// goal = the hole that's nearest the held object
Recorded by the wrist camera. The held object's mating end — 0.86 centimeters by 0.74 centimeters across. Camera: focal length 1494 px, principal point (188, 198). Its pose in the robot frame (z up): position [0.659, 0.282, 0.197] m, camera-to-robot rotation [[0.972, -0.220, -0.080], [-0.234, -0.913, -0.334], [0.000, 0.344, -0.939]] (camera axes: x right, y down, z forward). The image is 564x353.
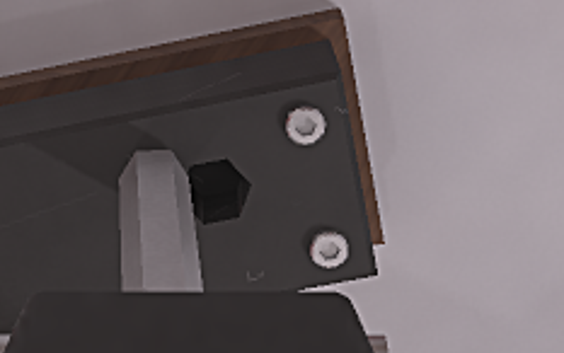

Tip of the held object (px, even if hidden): (153, 176)
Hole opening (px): (215, 191)
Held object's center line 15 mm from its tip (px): (157, 231)
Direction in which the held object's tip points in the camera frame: [-0.05, -0.43, 0.90]
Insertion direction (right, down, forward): [0.00, -0.34, 0.94]
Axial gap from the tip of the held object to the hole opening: 0.6 mm
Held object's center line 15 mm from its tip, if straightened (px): (150, 219)
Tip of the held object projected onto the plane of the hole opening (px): (153, 174)
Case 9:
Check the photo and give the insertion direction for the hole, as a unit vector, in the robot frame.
[0.00, 0.00, -1.00]
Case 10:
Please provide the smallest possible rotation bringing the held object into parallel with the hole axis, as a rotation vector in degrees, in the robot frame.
[-6, -2, 0]
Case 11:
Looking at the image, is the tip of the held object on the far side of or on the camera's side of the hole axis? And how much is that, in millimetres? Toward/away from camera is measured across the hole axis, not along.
2.2 mm to the camera's side
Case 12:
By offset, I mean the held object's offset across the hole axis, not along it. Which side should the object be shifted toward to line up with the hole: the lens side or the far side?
the far side
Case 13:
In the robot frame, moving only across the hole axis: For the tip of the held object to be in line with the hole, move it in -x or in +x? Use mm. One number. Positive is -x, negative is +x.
-6.8
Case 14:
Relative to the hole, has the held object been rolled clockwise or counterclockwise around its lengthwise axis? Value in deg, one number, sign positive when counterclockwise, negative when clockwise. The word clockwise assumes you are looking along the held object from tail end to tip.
-12
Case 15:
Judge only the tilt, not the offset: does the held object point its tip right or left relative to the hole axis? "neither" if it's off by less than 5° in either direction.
neither
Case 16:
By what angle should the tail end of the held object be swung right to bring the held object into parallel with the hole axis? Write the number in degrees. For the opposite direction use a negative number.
-3
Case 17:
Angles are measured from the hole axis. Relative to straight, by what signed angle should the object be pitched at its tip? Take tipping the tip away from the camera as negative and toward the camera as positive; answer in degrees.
-6°
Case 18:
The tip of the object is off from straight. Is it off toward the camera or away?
toward
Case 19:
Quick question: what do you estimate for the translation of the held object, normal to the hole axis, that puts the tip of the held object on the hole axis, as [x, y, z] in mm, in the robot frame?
[6.8, -4.0, 0.0]
